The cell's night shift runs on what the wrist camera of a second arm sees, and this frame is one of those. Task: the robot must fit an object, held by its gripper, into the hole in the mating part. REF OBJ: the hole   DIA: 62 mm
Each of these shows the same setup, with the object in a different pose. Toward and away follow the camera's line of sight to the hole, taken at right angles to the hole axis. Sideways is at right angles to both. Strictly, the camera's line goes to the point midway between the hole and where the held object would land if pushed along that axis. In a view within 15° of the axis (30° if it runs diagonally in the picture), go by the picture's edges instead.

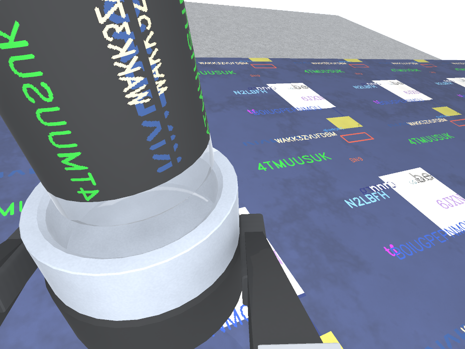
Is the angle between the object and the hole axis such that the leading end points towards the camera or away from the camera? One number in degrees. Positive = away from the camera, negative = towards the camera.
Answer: -3
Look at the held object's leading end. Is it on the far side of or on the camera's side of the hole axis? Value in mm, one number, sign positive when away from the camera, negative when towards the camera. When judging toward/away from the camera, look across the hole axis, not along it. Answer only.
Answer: +0.4
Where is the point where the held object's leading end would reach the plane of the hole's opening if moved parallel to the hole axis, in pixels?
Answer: (141, 184)
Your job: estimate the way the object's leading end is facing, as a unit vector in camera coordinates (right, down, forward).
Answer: [0.13, 0.80, 0.59]

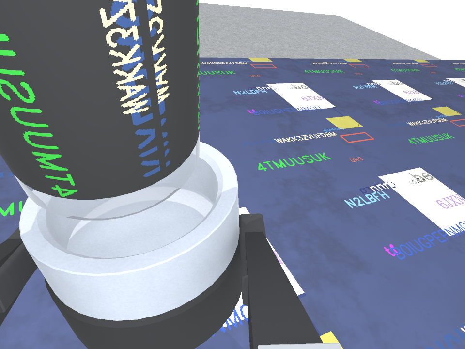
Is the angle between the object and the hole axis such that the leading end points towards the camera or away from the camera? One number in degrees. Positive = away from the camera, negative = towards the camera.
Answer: +13
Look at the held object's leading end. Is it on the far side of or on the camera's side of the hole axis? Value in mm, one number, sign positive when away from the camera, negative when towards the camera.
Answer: -0.7
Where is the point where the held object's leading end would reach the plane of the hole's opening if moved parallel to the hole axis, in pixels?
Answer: (126, 190)
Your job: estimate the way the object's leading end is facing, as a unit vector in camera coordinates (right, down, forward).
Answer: [-0.07, 0.66, 0.74]

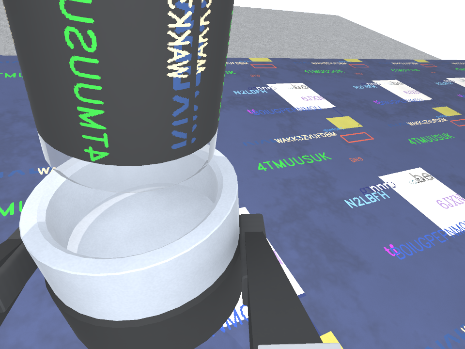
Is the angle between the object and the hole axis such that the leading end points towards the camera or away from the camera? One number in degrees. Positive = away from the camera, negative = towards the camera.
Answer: +5
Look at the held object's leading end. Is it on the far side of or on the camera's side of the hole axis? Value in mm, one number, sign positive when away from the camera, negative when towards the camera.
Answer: +3.8
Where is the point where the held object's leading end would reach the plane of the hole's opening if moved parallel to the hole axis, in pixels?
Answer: (143, 178)
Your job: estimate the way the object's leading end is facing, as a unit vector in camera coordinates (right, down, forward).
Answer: [-0.14, 0.78, 0.61]

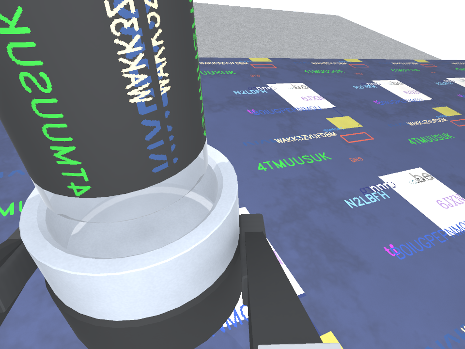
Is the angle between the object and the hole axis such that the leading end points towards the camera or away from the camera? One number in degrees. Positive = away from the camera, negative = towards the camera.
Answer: 0
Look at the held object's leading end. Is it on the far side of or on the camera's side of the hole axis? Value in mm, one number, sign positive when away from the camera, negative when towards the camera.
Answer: 0.0
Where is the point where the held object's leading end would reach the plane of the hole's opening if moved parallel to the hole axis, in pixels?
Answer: (134, 186)
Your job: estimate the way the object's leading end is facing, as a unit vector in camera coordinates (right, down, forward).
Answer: [0.04, 0.80, 0.60]
